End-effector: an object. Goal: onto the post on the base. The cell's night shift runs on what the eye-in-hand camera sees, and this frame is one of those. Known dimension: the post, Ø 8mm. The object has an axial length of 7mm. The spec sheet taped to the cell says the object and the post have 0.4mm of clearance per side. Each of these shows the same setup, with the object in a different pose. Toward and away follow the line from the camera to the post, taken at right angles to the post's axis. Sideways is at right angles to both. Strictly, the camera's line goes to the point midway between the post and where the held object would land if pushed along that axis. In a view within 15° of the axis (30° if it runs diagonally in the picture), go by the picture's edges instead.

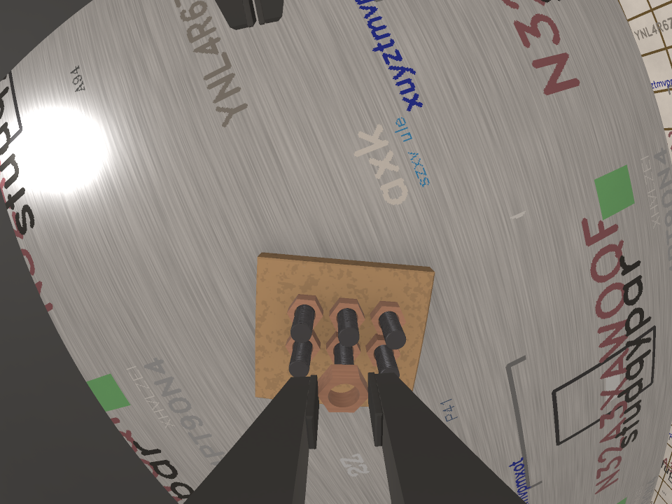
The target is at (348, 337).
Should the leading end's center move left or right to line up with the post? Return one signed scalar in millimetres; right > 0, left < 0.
3.2

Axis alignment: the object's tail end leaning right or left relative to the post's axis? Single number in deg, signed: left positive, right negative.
-3.5

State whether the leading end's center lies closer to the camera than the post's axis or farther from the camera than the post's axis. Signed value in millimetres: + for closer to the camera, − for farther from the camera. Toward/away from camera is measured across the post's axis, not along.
-1.6
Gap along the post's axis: 26.7 mm

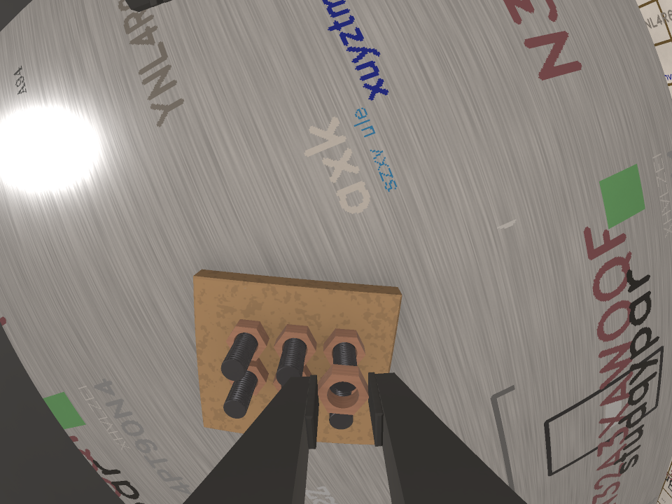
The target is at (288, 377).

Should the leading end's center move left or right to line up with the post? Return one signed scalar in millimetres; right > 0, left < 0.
-16.3

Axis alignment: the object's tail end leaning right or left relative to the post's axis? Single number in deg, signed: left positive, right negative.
2.7
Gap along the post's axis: 1.8 mm

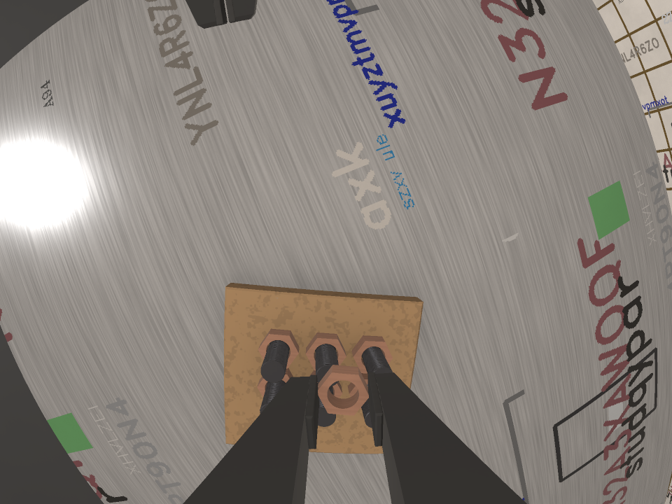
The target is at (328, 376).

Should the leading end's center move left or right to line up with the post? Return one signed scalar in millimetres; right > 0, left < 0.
-4.3

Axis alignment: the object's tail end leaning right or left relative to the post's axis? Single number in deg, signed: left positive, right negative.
5.1
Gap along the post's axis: 6.8 mm

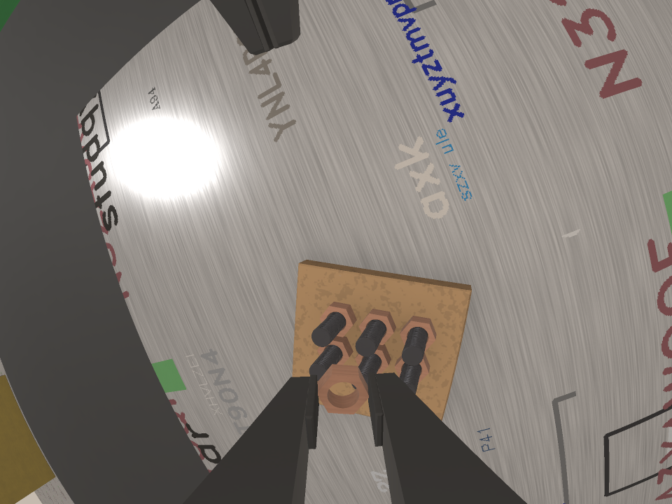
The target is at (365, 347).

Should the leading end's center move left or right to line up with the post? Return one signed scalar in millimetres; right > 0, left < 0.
0.2

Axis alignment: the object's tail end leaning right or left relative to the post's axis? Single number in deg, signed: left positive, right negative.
-16.5

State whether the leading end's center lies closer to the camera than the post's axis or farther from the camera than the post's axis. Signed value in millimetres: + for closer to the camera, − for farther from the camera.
0.0
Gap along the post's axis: 27.5 mm

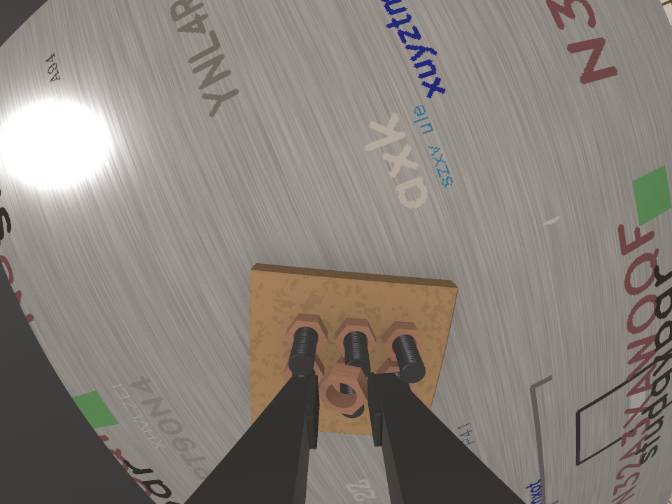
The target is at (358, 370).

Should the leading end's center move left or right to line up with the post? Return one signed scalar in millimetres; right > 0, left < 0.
3.7

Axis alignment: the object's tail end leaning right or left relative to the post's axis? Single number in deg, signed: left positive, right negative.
12.8

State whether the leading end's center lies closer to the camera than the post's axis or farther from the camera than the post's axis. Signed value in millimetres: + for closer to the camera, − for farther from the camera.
-1.7
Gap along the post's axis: 3.8 mm
